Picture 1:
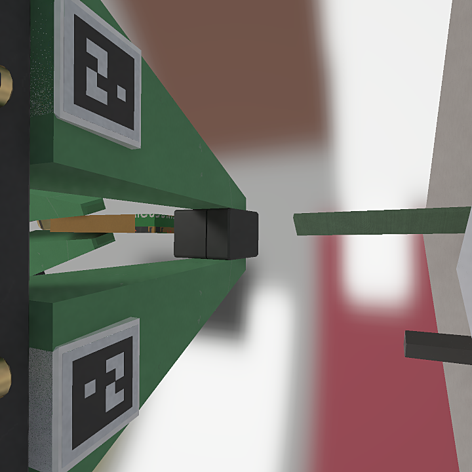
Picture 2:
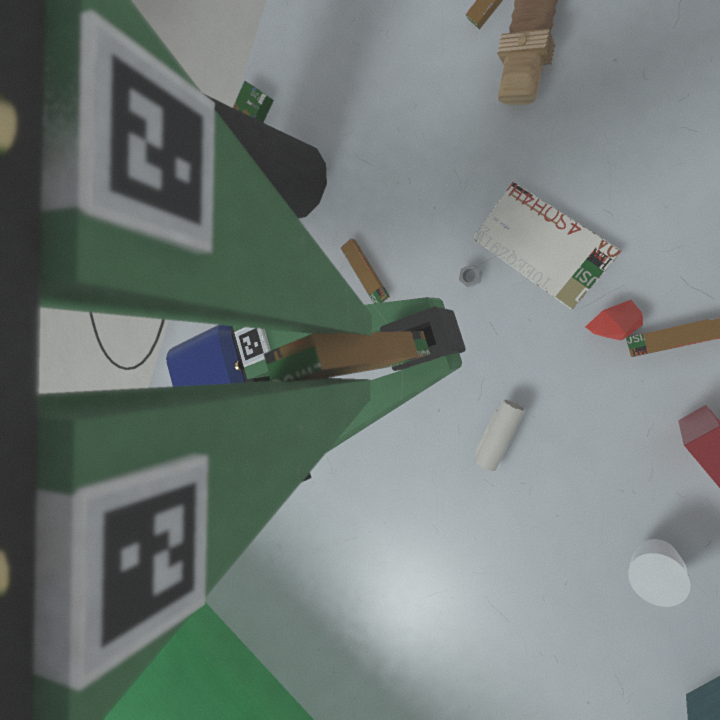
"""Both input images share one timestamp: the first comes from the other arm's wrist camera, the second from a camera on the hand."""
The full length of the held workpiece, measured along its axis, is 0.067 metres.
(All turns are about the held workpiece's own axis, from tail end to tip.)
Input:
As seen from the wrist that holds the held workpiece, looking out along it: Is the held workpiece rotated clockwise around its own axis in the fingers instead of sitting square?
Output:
No
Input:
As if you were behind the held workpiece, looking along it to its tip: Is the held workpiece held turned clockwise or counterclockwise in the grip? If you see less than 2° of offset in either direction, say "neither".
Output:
Counterclockwise
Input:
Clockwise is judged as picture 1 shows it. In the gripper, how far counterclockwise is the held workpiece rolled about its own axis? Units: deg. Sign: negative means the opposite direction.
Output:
-19
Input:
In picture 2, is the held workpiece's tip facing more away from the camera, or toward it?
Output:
Away
